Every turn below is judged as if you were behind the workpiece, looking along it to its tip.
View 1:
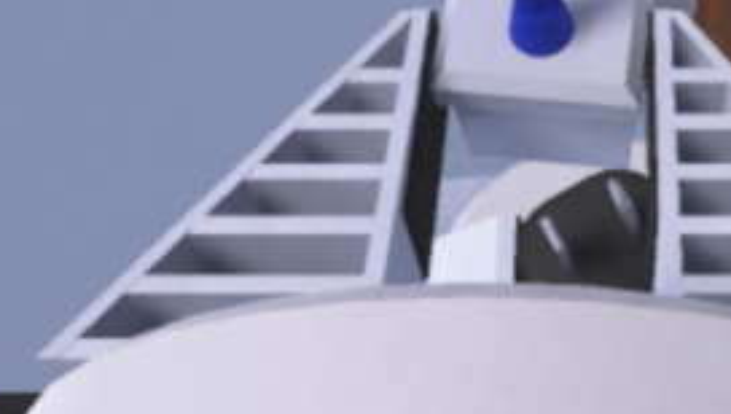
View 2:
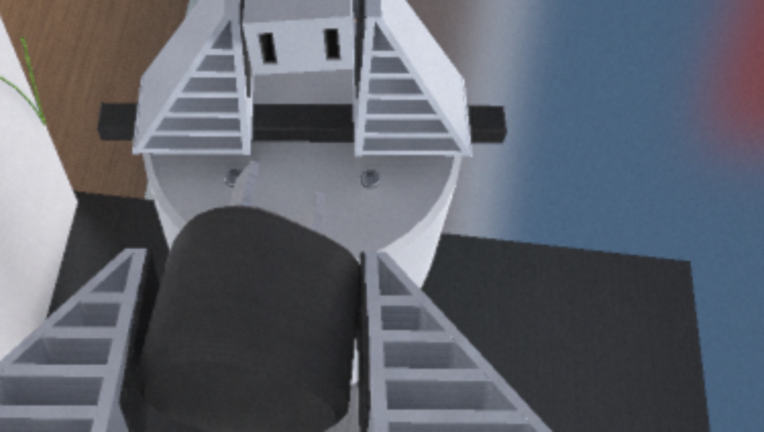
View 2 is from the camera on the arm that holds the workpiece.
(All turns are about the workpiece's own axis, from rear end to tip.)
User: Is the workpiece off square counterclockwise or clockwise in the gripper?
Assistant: Clockwise
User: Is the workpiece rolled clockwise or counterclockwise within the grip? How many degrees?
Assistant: Clockwise, 29.8°
